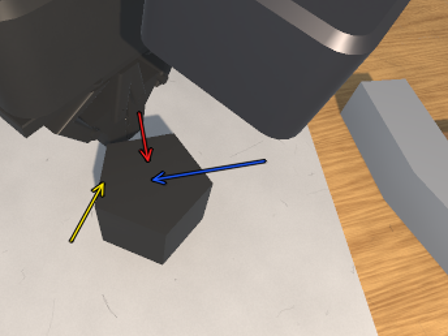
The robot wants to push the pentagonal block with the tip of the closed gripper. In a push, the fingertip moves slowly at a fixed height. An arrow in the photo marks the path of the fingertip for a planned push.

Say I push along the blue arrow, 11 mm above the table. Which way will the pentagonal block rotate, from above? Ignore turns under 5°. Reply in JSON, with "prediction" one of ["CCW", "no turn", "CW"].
{"prediction": "CCW"}
